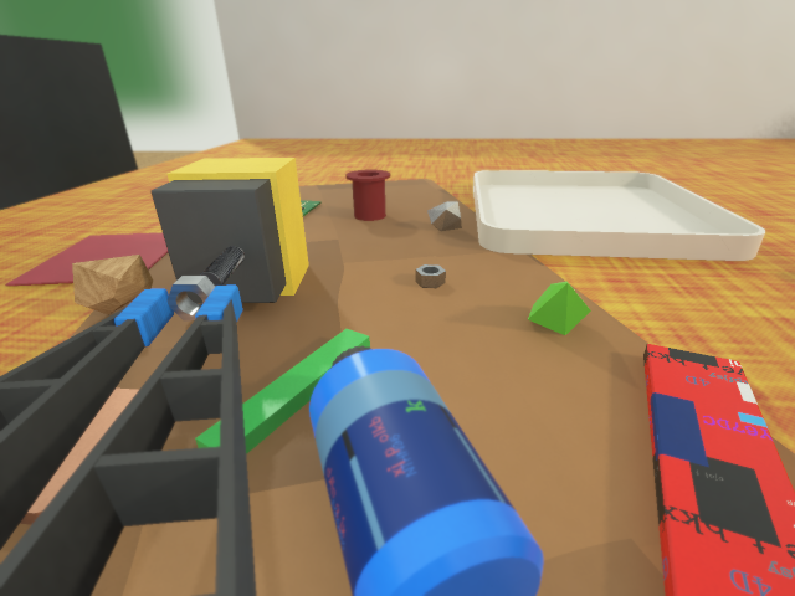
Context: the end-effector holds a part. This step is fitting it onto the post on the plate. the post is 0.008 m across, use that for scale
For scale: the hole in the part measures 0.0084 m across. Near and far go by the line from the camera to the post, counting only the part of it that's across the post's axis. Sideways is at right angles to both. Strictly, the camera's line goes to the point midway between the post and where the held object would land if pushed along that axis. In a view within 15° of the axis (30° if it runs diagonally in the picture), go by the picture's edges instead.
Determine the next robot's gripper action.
It's lined up and straight, so slide it straight on.
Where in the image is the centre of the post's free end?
(209, 282)
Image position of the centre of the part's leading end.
(199, 293)
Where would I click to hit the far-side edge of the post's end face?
(202, 289)
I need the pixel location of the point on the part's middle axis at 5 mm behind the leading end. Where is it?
(192, 300)
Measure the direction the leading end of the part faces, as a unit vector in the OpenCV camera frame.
[0.00, -0.46, 0.89]
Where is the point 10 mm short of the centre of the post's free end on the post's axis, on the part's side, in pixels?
(196, 295)
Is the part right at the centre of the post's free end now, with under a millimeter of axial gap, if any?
no
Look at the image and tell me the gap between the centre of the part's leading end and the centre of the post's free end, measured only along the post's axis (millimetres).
8.2 mm
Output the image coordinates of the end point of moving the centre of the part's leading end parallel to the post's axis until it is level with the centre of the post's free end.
(209, 282)
